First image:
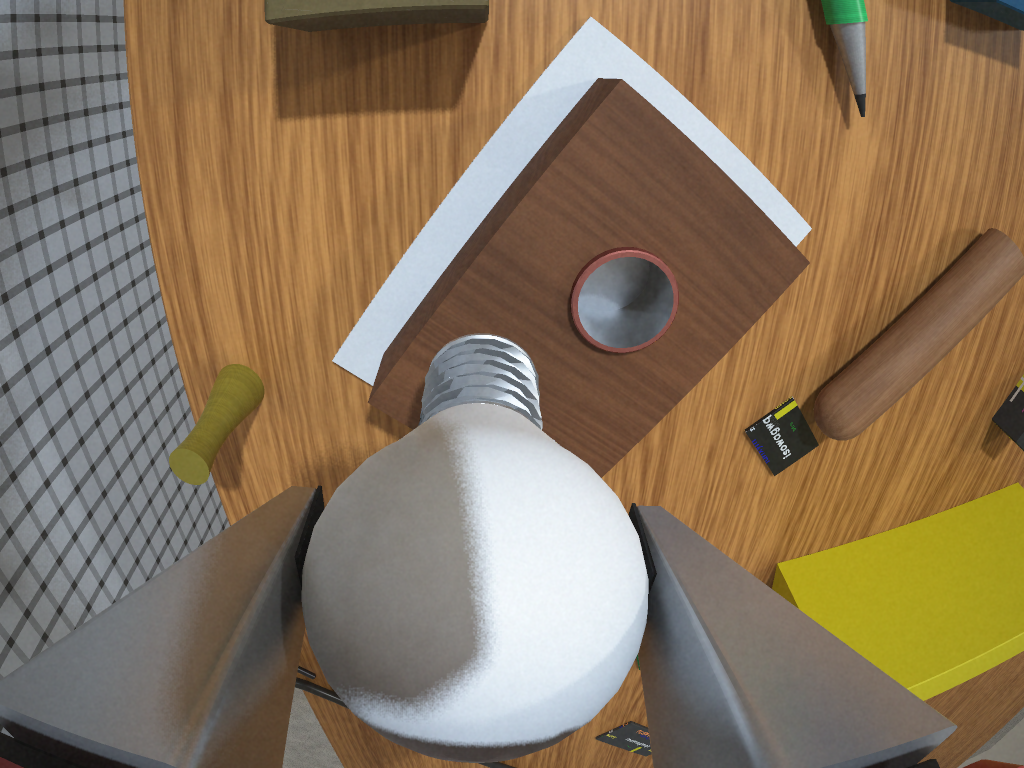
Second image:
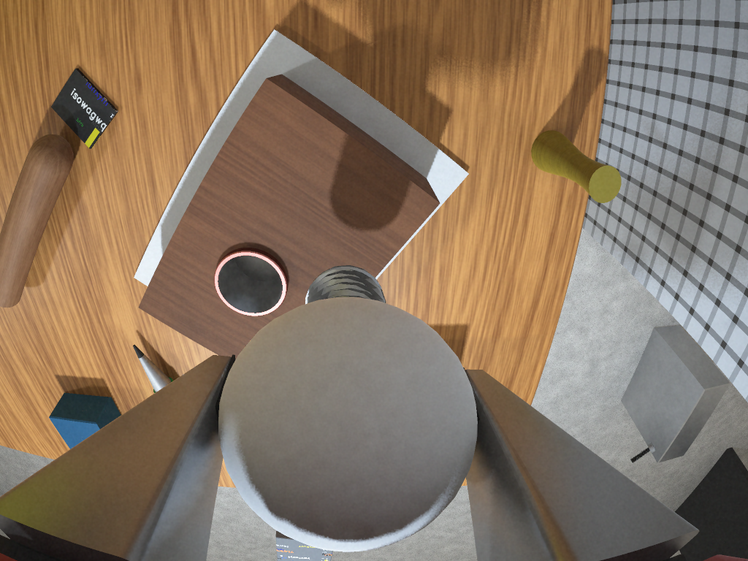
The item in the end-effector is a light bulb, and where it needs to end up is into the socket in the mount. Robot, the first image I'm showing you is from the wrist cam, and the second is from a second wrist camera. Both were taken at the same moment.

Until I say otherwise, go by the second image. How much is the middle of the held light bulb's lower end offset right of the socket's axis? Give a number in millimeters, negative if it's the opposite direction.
34.5
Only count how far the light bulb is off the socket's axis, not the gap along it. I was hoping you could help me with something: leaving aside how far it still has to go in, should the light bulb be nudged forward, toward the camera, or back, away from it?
back
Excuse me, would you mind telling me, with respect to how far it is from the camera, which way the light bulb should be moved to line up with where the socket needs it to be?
Farther from the camera
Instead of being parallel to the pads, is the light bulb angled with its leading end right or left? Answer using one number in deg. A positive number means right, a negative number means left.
-1
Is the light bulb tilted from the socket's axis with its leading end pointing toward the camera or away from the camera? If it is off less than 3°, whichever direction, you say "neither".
away
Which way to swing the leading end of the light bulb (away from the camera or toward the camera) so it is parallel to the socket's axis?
toward
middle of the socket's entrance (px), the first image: (626, 303)
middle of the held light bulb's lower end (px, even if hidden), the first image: (482, 378)
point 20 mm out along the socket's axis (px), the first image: (644, 336)
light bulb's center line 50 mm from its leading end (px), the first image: (476, 553)
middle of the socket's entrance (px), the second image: (249, 285)
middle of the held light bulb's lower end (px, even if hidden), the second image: (345, 300)
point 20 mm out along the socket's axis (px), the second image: (238, 314)
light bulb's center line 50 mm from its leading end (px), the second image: (347, 400)
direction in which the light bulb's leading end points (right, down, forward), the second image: [-0.06, -0.40, 0.92]
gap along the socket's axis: 24.3 mm
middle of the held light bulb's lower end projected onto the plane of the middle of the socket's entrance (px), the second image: (346, 265)
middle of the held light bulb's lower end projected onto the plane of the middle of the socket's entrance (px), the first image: (482, 333)
